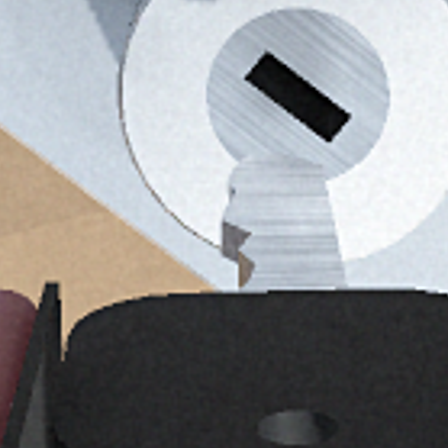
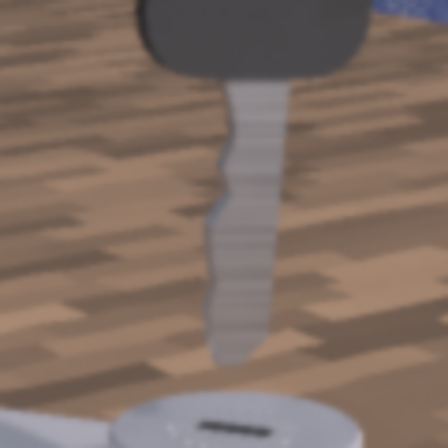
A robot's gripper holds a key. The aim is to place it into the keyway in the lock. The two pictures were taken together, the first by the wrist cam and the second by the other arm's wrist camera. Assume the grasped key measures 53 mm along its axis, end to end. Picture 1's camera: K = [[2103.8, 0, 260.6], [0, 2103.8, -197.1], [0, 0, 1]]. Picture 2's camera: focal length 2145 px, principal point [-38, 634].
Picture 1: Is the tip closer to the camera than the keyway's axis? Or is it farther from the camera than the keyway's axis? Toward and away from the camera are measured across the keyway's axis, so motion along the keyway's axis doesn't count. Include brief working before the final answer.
Picture 1: tip at [266, 170], keyway at [298, 97]
Picture 2: tip at [226, 363], keyway at [234, 429]
Let g be the gap along the axis, d the offset away from picture 1's camera, and s the offset to the right in picture 1
s ≈ -1.9 mm
In picture 1 it looks 5.3 mm out along the axis: 0.3 g + 0.95 d + 0.02 s = 5.3
In picture 2 it looks 6.9 mm out along the axis: 0.95 g - 0.31 d + 0.09 s = 6.9
Solving: g = 8.4 mm, d = 3.0 mm
Final answer: Farther

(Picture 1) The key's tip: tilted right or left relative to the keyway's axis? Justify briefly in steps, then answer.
Tip at [266, 170]
30 mm back along its center line: [283, 323]
If it were straight, that would be at [247, 345]
The difference has a component of 33.5 px right
At about 17.49 px/mm, that's 33.5 / 17.49 = 1.9 mm
Its rear end leans asin(1.9 / 30) = 4° that way, so its tip points left
Final answer: Left

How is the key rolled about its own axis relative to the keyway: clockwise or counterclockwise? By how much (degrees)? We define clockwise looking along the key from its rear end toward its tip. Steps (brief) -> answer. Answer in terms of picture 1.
Across its tip, its midline runs from [249, 170] to [282, 169]
Matched to the keyway, that would run from [253, 160] to [278, 179]
So it's rolled about 39° counterclockwise
Final answer: Counterclockwise, 39°

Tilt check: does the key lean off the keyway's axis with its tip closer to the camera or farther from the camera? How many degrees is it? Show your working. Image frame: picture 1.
Tip at [266, 170]
30 mm back along its center line: [283, 323]
If it were straight, that would be at [247, 345]
The difference has a component of 25.0 px closer to the camera
At about 16.51 px/mm, that's 25.0 / 16.51 = 1.5 mm
Its rear end leans asin(1.5 / 30) = 3° that way, so its tip points farther from the camera
Final answer: Farther, 3°

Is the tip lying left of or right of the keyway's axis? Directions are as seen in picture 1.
Left

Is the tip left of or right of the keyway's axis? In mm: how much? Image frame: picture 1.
Left, 1.9 mm
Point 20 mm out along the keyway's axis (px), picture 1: [291, 188]
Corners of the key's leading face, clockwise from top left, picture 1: [249, 154], [282, 153], [282, 186], [249, 186]
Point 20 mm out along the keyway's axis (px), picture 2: [239, 247]
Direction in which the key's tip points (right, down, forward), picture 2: [-0.03, 0.93, 0.36]
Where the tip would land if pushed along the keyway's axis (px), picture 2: [224, 439]
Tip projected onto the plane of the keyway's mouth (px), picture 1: [270, 132]
